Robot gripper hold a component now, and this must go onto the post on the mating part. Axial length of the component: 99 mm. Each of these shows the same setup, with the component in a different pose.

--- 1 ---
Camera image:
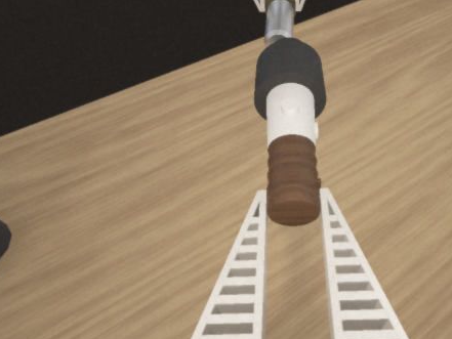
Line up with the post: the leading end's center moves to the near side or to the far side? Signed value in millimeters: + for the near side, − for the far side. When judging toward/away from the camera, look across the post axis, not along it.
0
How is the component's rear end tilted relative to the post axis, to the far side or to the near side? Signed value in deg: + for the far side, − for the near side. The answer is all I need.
-2
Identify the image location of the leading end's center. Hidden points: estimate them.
(288, 54)
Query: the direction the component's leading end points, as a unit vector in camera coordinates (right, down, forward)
[-0.02, -0.73, 0.68]

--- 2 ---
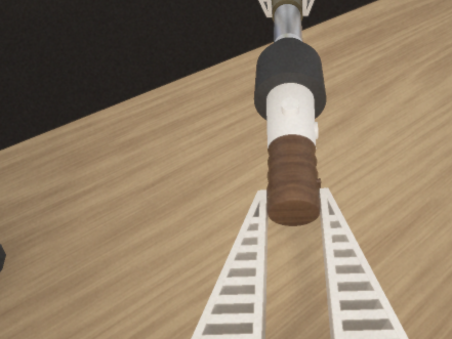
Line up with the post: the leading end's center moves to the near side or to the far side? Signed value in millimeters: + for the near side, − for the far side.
0
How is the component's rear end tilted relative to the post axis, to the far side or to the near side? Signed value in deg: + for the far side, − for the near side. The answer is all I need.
0
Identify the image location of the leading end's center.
(288, 54)
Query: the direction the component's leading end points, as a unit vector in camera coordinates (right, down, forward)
[-0.02, -0.73, 0.68]

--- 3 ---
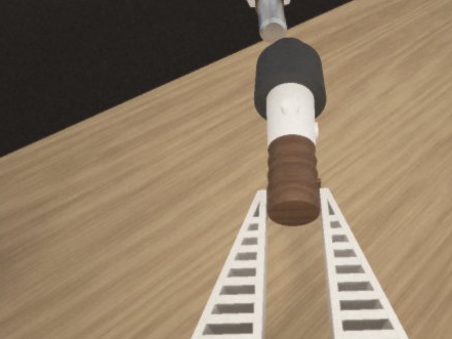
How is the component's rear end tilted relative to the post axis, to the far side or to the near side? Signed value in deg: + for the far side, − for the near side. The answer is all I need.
1
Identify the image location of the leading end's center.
(288, 54)
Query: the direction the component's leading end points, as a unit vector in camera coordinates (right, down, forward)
[-0.02, -0.73, 0.68]
